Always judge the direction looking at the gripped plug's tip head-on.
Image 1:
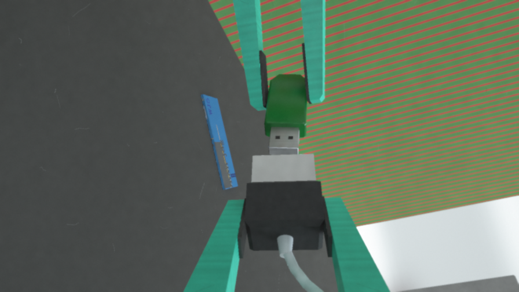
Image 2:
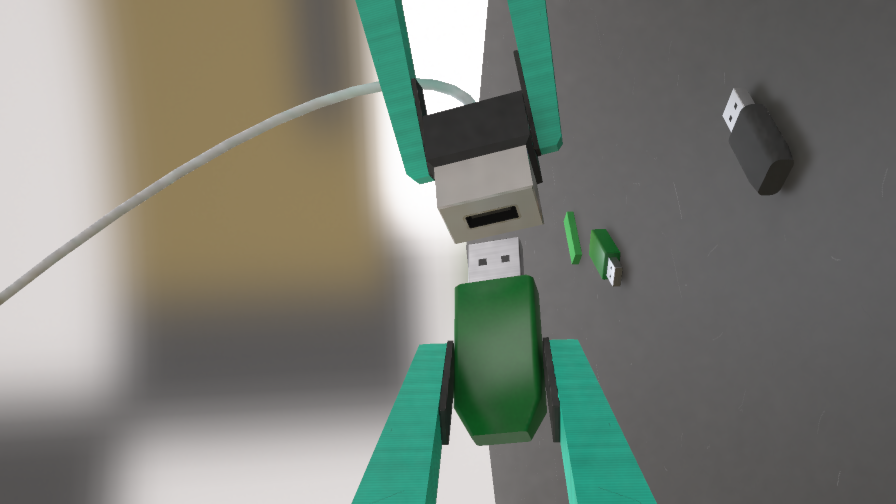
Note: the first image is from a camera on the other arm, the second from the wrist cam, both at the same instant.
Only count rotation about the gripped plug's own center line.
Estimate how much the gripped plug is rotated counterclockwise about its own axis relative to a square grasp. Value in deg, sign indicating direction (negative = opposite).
-11
